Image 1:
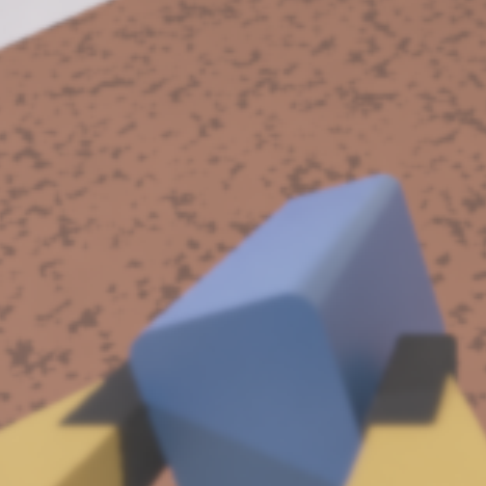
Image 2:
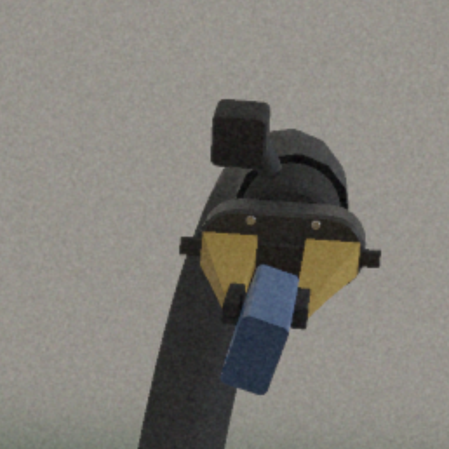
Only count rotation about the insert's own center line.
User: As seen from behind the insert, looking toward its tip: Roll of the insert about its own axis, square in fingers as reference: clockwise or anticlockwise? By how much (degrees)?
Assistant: 15.7° anticlockwise
